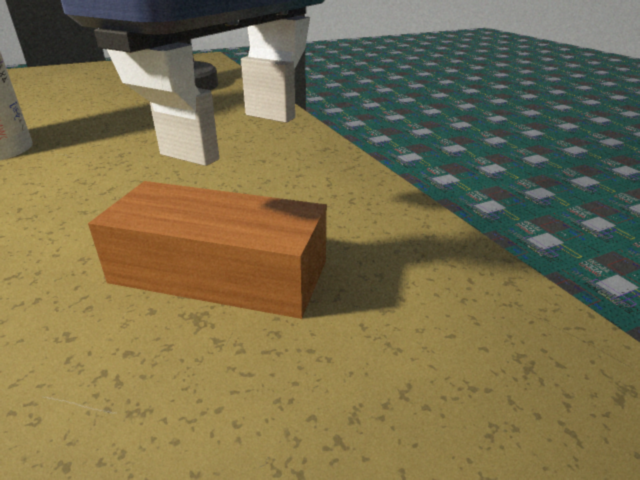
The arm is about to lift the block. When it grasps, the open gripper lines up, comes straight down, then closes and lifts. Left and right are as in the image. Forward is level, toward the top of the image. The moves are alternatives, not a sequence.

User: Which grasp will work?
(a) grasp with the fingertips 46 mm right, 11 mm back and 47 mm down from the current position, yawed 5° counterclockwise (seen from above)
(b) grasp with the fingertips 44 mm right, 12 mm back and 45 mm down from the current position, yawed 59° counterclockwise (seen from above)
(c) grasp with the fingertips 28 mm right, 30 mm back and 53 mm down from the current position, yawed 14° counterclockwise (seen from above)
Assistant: (c)

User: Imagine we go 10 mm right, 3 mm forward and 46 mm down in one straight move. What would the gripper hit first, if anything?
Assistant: The block

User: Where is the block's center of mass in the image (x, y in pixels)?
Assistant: (216, 243)

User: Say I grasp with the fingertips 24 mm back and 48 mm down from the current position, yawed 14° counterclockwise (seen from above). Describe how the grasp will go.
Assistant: It's held firmly, and lifts cleanly.

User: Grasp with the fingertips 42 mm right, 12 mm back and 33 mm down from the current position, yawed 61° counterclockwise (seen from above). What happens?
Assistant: It slips out as the fingers close.

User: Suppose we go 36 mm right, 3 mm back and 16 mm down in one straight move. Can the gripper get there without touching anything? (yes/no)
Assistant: yes
